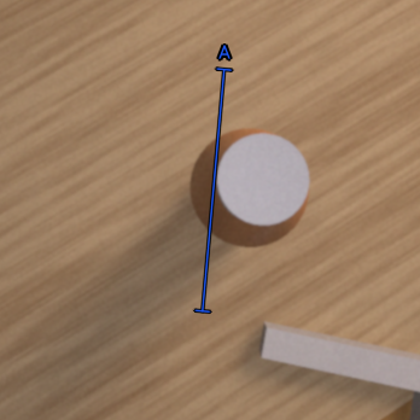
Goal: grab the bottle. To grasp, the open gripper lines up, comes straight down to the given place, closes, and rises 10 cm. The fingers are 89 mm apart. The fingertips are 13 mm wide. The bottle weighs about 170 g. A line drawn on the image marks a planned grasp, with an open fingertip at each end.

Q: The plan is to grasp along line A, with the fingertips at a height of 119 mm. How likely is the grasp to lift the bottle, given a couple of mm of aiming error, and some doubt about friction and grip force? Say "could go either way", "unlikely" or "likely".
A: unlikely
